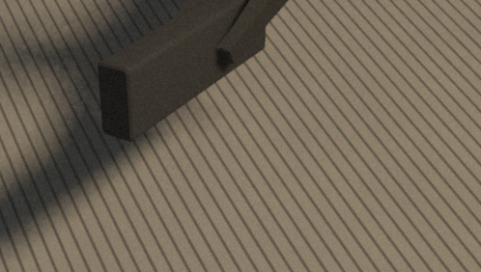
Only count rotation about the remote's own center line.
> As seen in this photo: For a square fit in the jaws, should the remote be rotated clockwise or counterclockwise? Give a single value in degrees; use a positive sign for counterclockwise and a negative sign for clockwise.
-11

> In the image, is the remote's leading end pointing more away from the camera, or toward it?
toward

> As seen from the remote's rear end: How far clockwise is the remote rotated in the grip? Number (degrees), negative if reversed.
11
